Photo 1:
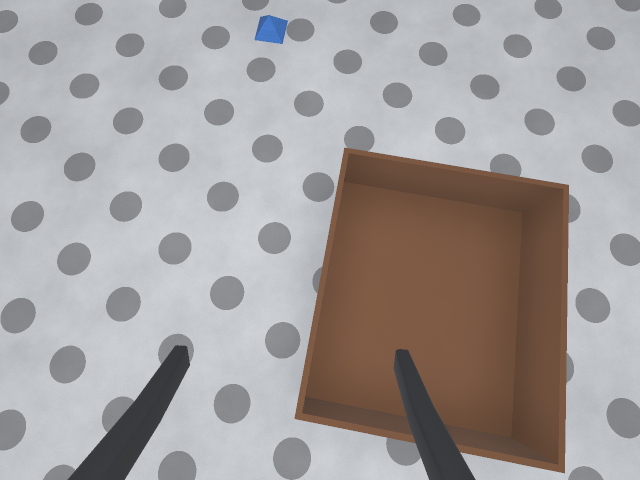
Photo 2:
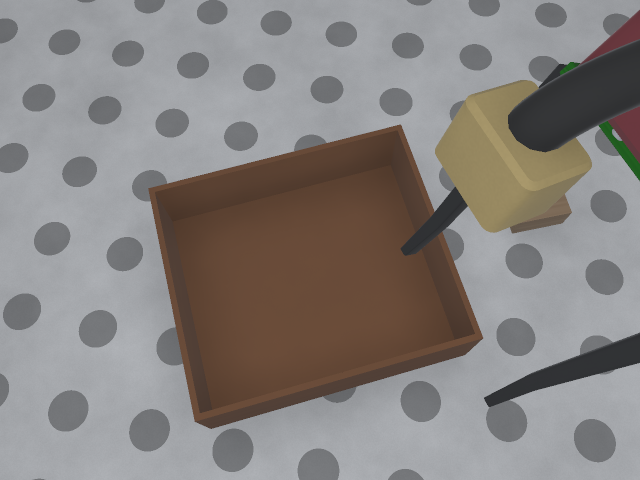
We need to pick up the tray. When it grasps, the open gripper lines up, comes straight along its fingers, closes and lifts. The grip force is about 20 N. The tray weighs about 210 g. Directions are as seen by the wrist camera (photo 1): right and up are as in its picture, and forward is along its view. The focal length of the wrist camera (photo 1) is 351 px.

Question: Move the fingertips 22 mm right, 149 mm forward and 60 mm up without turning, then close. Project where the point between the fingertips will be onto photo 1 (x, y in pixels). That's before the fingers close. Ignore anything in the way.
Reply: [334, 217]

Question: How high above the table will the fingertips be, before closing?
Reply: 27 mm

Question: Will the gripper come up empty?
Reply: No.

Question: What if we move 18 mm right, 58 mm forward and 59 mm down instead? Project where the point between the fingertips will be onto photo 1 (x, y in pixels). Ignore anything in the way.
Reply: [335, 434]

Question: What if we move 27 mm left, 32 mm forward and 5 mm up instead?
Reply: [237, 323]

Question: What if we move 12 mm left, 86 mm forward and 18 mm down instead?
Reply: [284, 339]

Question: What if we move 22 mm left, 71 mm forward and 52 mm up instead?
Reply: [262, 223]

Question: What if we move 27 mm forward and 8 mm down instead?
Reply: [296, 356]

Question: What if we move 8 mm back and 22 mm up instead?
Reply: [289, 300]

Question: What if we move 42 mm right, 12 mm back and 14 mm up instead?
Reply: [416, 327]

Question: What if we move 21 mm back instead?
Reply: [285, 381]
